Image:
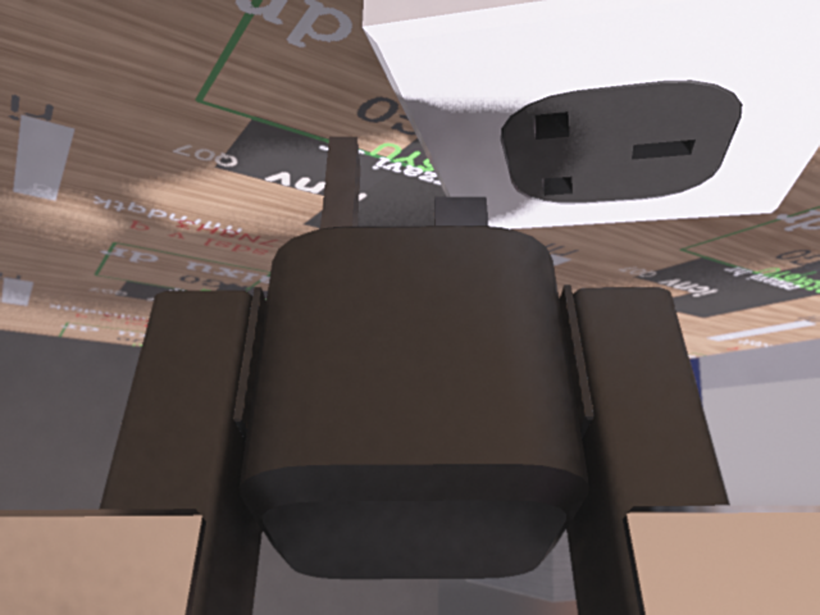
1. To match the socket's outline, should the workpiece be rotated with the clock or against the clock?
against
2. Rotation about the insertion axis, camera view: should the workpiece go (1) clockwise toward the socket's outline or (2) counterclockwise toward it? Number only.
2
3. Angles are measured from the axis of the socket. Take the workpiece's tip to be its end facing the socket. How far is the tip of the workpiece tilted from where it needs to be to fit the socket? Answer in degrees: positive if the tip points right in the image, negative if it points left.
-4.9°
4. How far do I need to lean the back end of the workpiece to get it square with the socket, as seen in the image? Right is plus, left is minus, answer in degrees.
-4.9°
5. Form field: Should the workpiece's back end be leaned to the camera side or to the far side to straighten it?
The back end should be leaned 19.8° to the far side.
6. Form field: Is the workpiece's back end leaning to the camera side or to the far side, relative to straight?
The back end leans 19.8° to the camera side.
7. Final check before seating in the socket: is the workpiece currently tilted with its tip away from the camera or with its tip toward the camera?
It is tilted with its tip 19.8° away from the camera.
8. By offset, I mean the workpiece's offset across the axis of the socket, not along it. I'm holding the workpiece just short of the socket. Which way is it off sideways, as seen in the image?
Left.
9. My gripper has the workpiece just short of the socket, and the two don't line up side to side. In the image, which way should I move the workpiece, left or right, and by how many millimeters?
Right, 32 mm
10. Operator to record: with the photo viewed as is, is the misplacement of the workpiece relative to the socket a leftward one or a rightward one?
Leftward
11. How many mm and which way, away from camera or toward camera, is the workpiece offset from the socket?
7 mm toward the camera.
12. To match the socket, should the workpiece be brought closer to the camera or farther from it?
Farther
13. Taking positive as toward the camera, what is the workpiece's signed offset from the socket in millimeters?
+7 mm
